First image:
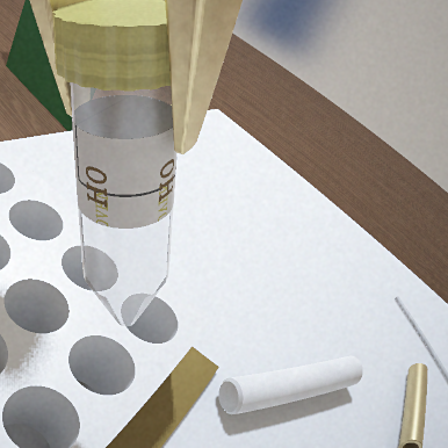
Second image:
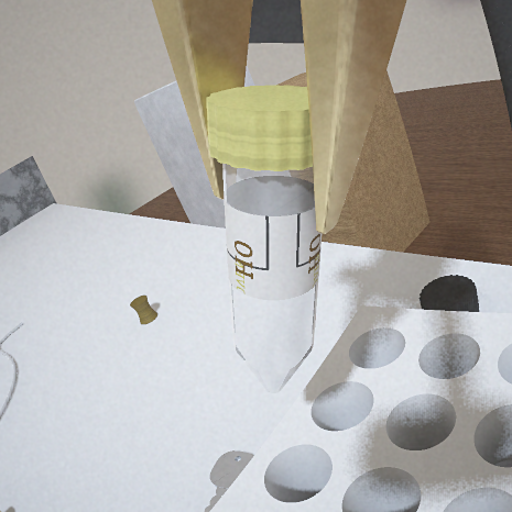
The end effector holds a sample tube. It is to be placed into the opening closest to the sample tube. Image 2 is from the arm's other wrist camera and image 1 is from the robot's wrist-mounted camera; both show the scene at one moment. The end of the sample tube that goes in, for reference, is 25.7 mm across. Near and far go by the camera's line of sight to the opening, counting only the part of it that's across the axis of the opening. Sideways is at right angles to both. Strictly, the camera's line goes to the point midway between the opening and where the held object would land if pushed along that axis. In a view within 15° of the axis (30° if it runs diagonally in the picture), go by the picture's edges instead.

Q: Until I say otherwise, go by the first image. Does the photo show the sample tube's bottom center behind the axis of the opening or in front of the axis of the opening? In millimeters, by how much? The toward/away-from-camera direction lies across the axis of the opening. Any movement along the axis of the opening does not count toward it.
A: in front, 10.0 mm
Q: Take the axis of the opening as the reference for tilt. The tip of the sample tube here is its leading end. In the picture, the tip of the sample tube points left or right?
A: right
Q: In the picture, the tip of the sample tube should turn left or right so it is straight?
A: left
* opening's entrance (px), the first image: (102, 364)
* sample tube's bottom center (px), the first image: (126, 319)
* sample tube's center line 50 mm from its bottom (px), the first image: (125, 195)
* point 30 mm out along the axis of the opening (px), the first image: (129, 326)
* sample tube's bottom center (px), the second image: (273, 386)
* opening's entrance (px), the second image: (297, 472)
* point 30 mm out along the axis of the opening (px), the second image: (270, 431)
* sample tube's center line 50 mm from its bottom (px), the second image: (273, 269)
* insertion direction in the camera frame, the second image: [0.36, 0.86, 0.35]
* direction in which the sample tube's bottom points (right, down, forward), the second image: [0.00, 0.89, 0.45]
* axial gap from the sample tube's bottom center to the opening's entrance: 44.2 mm
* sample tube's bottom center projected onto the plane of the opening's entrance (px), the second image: (312, 453)
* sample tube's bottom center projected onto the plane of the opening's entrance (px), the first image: (86, 377)
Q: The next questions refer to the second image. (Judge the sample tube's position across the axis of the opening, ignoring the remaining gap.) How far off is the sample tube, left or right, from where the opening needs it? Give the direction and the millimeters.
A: 9.1 mm right
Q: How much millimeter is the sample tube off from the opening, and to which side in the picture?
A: 9.1 mm to the right
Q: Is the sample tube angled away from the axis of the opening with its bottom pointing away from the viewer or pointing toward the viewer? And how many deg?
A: away, 12°
